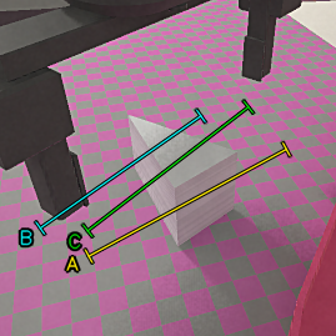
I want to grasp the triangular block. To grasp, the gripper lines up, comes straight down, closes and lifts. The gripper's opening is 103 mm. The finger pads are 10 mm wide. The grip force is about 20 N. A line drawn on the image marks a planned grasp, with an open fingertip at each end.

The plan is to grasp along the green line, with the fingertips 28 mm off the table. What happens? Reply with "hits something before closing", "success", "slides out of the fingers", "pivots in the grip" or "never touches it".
success
